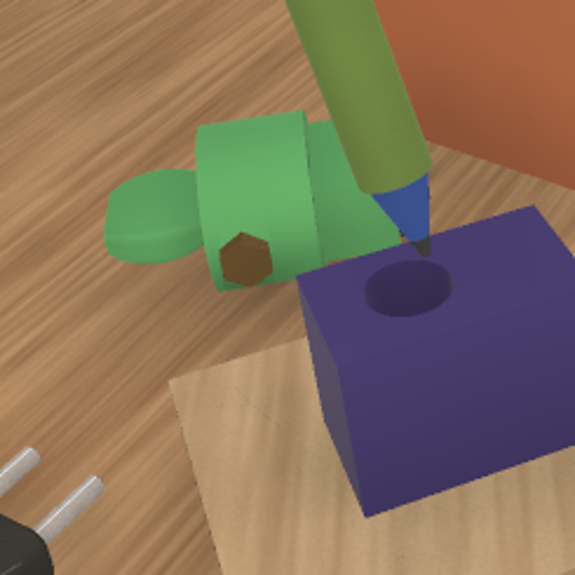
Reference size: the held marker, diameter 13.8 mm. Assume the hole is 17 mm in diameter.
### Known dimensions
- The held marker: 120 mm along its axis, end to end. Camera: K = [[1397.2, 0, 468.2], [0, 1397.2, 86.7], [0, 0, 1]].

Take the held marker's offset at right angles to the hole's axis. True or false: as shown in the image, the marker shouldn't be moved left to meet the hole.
False

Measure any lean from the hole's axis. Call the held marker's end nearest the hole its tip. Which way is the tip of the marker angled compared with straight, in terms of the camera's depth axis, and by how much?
Toward the camera, 11°

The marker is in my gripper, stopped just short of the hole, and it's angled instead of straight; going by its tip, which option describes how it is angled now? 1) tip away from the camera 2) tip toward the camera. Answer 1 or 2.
2

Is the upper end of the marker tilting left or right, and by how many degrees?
Left, 12 degrees

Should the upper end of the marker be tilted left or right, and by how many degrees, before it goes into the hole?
Right, 12 degrees

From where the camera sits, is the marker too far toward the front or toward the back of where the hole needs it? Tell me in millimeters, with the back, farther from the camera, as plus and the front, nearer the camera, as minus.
-5 mm

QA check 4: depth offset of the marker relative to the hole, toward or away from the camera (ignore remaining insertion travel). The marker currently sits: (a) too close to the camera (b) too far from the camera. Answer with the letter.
a

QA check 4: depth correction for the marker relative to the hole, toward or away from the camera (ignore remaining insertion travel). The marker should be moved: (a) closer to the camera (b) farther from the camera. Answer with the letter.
b
